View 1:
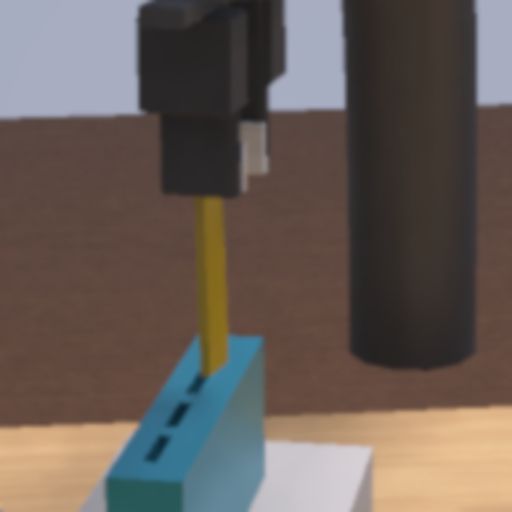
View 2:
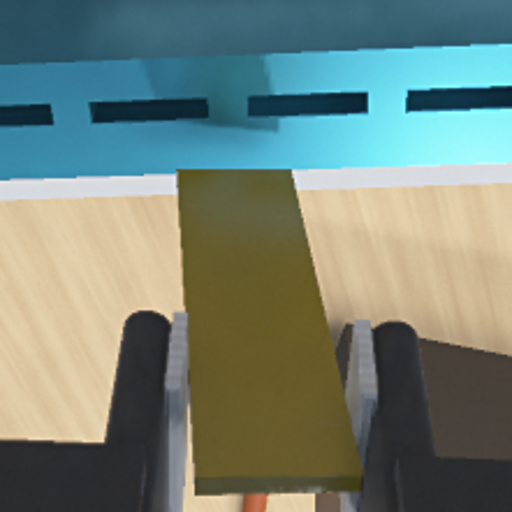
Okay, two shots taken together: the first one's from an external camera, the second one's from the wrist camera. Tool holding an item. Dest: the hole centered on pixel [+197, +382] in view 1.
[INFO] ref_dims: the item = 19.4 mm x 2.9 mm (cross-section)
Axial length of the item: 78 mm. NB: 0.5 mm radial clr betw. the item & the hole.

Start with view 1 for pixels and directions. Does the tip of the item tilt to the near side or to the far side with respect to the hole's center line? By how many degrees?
6° to the near side

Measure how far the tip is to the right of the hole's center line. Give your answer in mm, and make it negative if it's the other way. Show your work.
Tip at (214, 369), hole at (197, 382)
Gap along the axis ≈ 9.1 mm
Pushed straight in, it lands at (215, 398)
Its miss has a component of 17.4 px right
Scale that way ≈ 3.35 px/mm
Offset = 17.4 / 3.35 = 5.2 mm
Answer: 5.2

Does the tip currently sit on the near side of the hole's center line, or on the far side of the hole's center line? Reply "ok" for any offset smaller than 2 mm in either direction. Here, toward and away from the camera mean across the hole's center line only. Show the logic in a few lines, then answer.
View 1: tip at (214, 369), hole at (197, 382)
View 2: tip at (233, 176), hole at (307, 105)
Let g be the gap along the axis, d the offset away from view 1's camera, and s the offset to the right in view 1
s ≈ 5.2 mm
In view 1 it looks 3.7 mm out along the axis: 0.94 g + 0.34 d = 3.7
In view 2 it looks -13.0 mm across the axis (right is positive): 0.98 d + 0.17 s = -13.0
Solving: g = 9.1 mm, d = -14.2 mm
Answer: Near side

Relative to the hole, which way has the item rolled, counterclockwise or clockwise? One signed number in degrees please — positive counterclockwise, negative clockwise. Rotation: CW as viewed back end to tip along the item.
-5

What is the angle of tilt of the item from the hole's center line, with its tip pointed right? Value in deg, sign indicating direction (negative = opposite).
1
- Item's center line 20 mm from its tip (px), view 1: (212, 303)
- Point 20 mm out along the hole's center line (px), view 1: (196, 319)
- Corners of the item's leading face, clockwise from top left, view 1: (200, 377), (219, 361), (228, 361), (210, 377)
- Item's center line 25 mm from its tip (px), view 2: (244, 251)
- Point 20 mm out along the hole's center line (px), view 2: (309, 162)
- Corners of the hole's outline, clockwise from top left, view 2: (247, 96), (367, 92), (366, 113), (248, 117)
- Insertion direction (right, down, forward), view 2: [0.03, -0.67, 0.75]
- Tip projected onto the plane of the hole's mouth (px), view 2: (235, 150)

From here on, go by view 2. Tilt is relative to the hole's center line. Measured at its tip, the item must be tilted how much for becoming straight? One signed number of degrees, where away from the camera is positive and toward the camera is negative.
-3°

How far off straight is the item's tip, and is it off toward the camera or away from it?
3°, away from the camera
